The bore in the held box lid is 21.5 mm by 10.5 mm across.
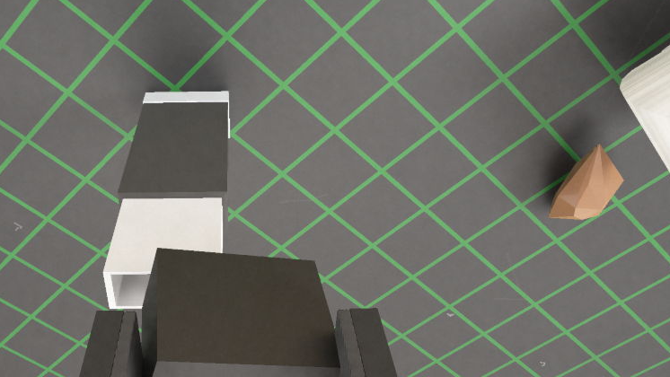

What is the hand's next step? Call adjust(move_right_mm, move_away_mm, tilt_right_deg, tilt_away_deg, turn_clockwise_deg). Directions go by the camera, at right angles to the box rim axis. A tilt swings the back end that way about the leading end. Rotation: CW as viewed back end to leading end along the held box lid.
adjust(-10.6, 6.0, -7, -5, -15)
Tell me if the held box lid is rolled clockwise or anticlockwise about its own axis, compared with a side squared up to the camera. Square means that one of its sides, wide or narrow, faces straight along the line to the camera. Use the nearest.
clockwise
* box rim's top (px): (163, 290)
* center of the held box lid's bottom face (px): (227, 282)
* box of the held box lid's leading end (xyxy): [142, 246, 314, 314]
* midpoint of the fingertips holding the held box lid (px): (237, 354)
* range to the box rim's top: 10.0 cm
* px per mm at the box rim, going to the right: 5.8
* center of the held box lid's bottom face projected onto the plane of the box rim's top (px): (227, 269)
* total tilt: 9 deg
